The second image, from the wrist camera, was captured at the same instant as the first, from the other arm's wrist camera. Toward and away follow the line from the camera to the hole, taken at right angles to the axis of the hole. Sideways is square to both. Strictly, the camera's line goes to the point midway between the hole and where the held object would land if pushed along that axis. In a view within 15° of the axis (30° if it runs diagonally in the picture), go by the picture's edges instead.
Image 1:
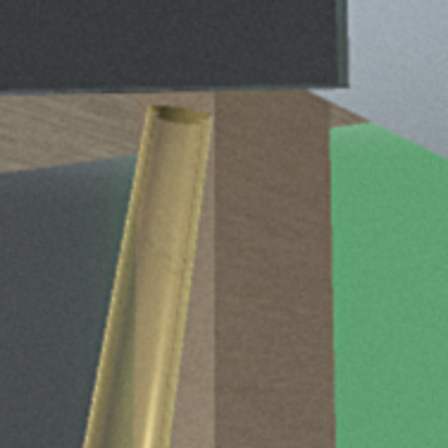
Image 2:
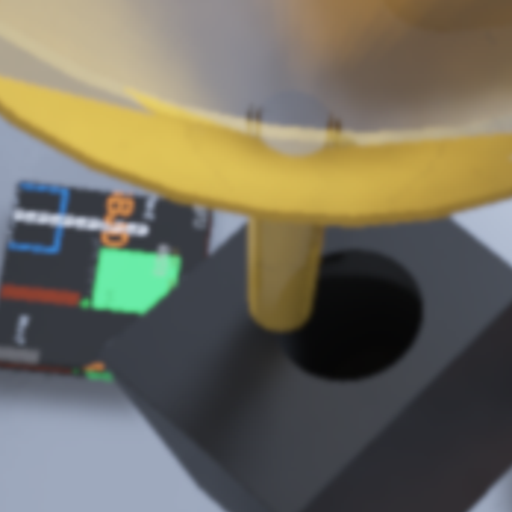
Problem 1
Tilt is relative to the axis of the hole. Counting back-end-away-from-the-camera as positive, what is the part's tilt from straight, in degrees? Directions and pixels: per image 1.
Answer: -9 degrees
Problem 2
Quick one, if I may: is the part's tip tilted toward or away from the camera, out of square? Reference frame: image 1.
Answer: Away
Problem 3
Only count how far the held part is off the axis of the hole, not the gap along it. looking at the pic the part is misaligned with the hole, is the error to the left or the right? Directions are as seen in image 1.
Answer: to the right
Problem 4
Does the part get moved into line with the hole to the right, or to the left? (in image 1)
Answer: left
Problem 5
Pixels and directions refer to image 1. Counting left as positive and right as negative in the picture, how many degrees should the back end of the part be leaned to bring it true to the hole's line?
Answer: -11°
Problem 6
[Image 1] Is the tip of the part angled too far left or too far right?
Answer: Too far right
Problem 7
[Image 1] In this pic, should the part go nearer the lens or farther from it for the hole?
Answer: Nearer
